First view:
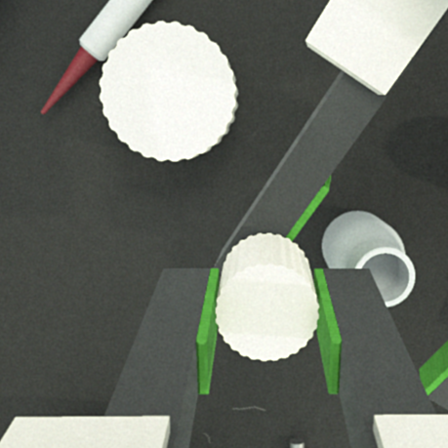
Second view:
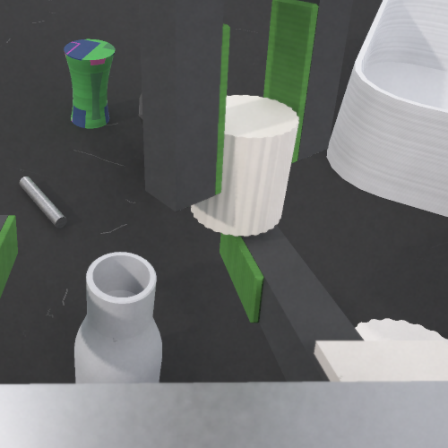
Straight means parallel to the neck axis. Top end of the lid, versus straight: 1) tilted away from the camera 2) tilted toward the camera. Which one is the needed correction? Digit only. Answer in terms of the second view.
2
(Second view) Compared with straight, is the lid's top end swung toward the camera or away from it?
The top end is swung away from the camera.
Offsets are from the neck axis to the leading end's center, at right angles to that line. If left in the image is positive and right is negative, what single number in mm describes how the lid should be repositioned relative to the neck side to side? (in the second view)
+25.6 mm
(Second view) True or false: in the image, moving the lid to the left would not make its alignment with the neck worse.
True
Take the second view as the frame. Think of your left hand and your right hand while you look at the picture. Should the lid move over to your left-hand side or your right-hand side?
It should move over to the left-hand side.
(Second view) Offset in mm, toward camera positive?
-20.0 mm
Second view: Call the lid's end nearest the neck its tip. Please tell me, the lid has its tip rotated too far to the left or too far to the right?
Too far to the right.
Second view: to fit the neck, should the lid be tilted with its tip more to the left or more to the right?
left
